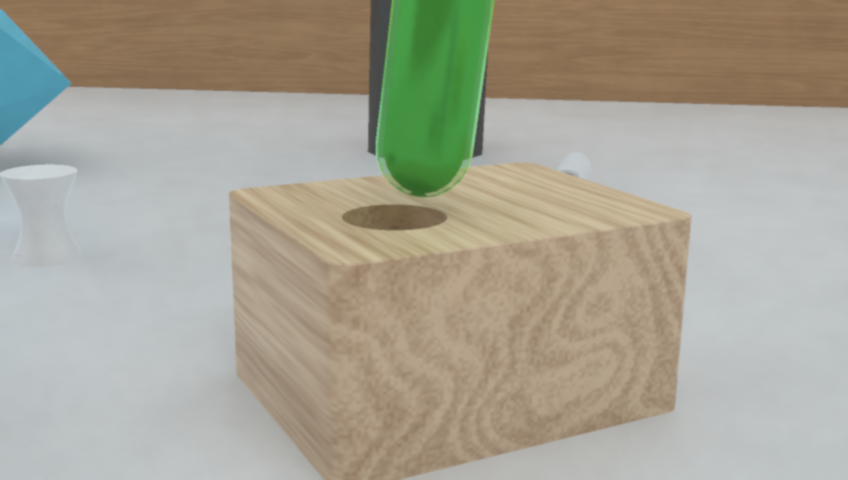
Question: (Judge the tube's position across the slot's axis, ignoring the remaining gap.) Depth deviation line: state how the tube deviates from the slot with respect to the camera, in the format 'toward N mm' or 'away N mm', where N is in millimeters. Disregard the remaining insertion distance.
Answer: away 3 mm

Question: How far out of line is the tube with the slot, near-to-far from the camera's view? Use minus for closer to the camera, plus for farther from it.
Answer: +3 mm

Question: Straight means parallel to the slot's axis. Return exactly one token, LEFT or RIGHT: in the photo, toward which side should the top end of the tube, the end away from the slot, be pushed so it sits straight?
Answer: LEFT

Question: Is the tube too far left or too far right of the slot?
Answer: right
